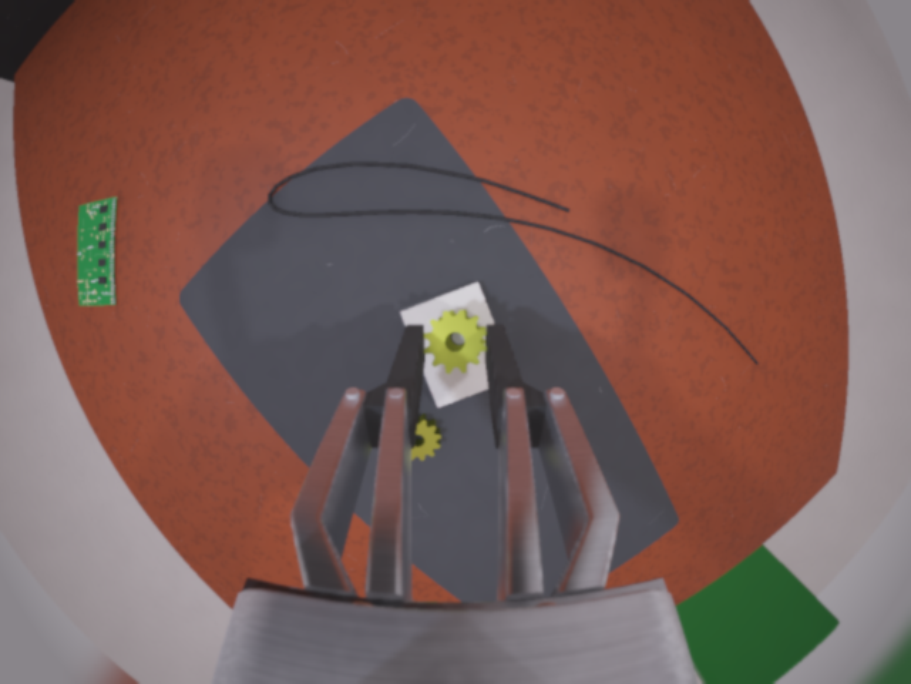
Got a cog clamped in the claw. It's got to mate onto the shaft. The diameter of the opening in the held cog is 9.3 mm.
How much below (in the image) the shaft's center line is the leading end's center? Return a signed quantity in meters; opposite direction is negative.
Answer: +0.0022

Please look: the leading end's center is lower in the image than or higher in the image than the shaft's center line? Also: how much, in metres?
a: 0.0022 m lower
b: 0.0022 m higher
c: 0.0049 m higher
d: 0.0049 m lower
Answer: a

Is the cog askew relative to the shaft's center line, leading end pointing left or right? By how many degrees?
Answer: right, 1°

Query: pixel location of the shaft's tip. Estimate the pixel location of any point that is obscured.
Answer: (459, 336)

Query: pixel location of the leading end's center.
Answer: (455, 341)

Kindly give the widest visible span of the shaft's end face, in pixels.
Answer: 15 px

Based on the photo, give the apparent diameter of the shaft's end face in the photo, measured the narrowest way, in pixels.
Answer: 14 px

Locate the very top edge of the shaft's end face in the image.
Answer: (459, 329)

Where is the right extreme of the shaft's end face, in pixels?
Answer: (466, 336)

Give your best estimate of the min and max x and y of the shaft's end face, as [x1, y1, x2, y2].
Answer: [452, 329, 466, 344]

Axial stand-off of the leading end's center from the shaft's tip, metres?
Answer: Hard to tell from nearly end-on: about 0.0000 to 0.0120 m. A side view would settle it.

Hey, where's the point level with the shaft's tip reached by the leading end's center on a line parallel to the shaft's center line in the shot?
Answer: (455, 341)
